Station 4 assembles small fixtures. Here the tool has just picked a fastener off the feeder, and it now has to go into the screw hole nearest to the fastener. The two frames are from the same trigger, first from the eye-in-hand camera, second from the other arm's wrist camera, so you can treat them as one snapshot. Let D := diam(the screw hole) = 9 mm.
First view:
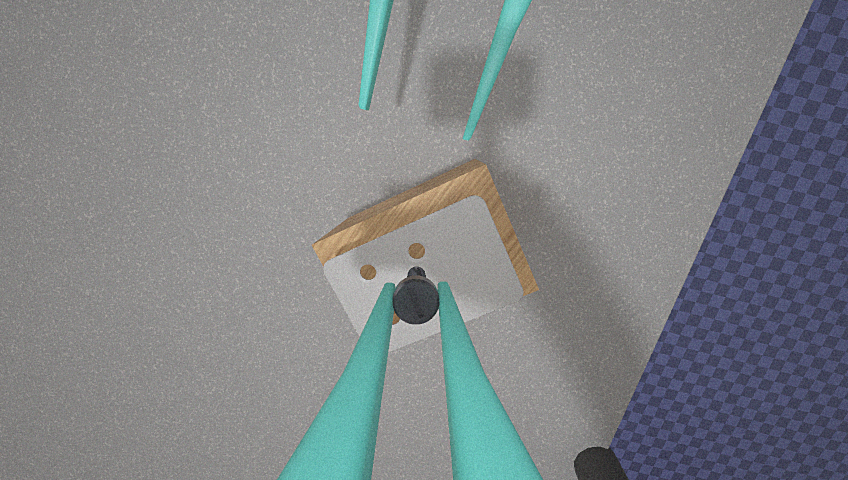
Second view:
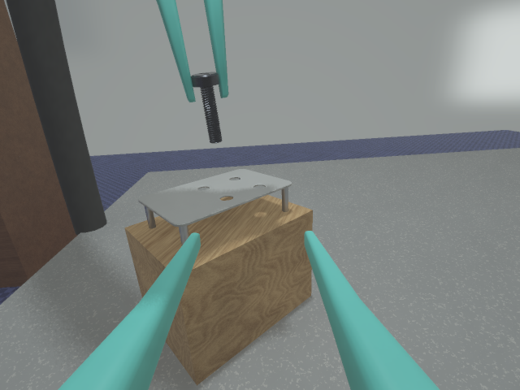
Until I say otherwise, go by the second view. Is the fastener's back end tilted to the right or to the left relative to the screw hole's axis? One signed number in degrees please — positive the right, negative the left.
-3

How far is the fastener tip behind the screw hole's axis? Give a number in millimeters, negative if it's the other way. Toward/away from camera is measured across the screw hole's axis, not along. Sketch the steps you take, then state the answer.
The second view: tip at (216, 141), screw hole at (226, 197)
The first view: tip at (416, 275), screw hole at (416, 251)
Let g be the gap along the axis, d the offset away from the second view's camera, and s the offset to the right in the second view
s ≈ -3.0 mm
In the second view it looks 34.3 mm out along the axis: 0.93 g + 0.36 d = 34.3
In the first view it looks 9.7 mm out along the axis: 0.3 g + 0.95 d + 0.13 s = 9.7
Solving: g = 37.3 mm, d = -1.2 mm
=> -1.2

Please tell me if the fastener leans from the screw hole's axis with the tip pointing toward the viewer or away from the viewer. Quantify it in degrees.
8 deg away

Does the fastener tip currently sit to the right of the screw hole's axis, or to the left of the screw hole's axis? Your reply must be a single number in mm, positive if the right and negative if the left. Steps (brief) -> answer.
Tip at (216, 141), screw hole at (226, 197)
Gap along the axis ≈ 37.2 mm
Pushed straight in, it lands at (222, 198)
Its miss has a component of 4.5 px to the left
Scale that way ≈ 1.53 px/mm
Offset = 4.5 / 1.53 = 2.9 mm
=> -2.9
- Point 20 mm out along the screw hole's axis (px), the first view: (413, 263)
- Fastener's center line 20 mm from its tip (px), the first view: (416, 287)
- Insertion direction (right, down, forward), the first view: [0.06, -0.24, 0.97]
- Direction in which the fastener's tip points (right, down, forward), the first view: [-0.02, -0.12, 0.99]
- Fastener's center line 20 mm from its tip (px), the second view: (210, 108)
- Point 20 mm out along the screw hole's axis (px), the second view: (223, 167)
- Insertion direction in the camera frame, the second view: [0.05, 0.93, 0.36]
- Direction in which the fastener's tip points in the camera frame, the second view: [0.09, 0.87, 0.49]
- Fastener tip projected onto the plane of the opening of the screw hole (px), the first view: (422, 250)

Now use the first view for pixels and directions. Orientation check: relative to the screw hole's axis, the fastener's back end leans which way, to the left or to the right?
Right

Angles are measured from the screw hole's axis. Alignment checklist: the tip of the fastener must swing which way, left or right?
right

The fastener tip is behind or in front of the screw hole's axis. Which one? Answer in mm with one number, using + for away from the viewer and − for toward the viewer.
-1.5

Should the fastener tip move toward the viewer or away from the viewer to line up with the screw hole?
Away
